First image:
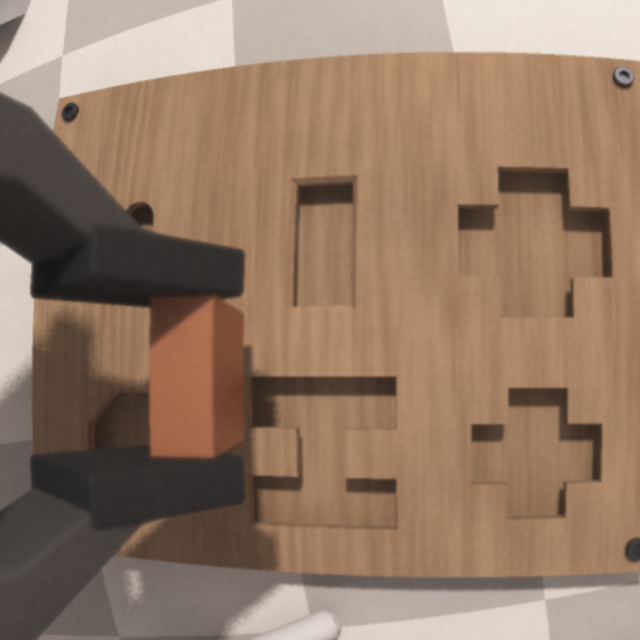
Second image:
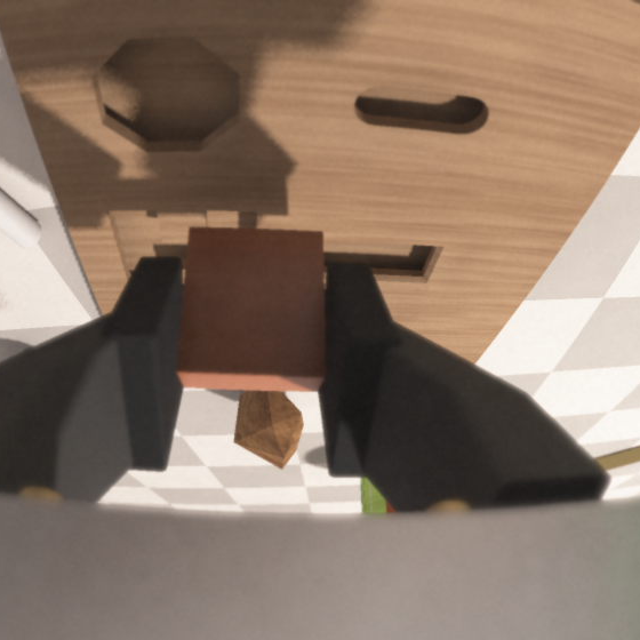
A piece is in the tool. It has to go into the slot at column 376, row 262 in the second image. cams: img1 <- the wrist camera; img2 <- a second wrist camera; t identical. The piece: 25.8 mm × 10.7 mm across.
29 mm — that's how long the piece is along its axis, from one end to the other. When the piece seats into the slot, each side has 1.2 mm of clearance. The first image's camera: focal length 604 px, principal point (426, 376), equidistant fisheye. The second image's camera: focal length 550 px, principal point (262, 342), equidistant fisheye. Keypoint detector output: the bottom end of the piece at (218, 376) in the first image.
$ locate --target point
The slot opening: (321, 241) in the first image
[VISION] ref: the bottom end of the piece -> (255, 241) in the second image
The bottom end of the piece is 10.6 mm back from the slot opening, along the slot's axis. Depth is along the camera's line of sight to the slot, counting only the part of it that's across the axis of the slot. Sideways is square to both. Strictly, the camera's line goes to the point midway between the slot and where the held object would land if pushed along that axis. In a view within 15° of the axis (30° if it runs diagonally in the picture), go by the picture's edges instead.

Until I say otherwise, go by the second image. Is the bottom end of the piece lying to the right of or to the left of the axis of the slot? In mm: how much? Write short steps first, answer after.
Leading end at (255, 241), slot at (376, 262)
Gap along the axis ≈ 10.6 mm
Pushed straight in, it lands at (256, 203)
Its miss has a component of 115.3 px left
Scale that way ≈ 4.4 px/mm
Offset = 115.3 / 4.4 = 26.2 mm
Answer: left, 26.2 mm
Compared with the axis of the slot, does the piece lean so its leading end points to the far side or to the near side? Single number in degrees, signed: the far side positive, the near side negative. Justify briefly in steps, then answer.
Leading end at (255, 241)
20 mm back along its center line: (252, 335)
If it were straight, that would be at (253, 327)
The difference has a component of 9.4 px to the far side
At about 2.8 px/mm, that's 9.4 / 2.8 = 3.4 mm
Its back end leans asin(3.4 / 20) = 10° that way, so its leading end points to the near side
Answer: -10
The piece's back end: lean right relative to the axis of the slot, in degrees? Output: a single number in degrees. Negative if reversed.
-2
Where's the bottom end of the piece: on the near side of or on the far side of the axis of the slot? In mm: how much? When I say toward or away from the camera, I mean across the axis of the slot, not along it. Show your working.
The second image: leading end at (255, 241), slot at (376, 262)
The first image: leading end at (218, 376), slot at (321, 241)
Let g be the gap along the axis, d the offset away from the second image's camera, and s the offset to the right in the second image
s ≈ -26.2 mm
In the second image it looks -7.2 mm out along the axis: 0.81 g + 0.59 d + 0.07 s = -7.2
In the first image it looks -34.1 mm across the axis (right is positive): 0.83 d + 0.55 s = -34.1
Solving: g = 10.7 mm, d = -23.7 mm
Answer: near side, 23.7 mm
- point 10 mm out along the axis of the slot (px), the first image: (311, 230)
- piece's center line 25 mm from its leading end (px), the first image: (186, 376)
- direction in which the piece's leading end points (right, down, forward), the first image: [-0.13, 0.00, 0.99]
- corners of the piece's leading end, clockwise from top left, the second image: (189, 226), (323, 230), (316, 256), (194, 252)
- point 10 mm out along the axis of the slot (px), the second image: (380, 296)
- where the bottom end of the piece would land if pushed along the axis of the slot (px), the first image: (235, 376)
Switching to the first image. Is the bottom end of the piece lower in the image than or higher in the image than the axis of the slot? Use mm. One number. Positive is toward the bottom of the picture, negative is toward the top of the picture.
34.7
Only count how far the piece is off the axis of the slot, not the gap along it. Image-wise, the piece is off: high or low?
Low
